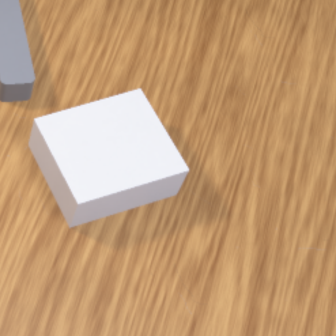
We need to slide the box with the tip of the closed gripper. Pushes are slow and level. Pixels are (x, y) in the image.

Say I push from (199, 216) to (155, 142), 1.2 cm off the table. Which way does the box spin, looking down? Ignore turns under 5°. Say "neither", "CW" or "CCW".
CCW

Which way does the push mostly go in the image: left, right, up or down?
up
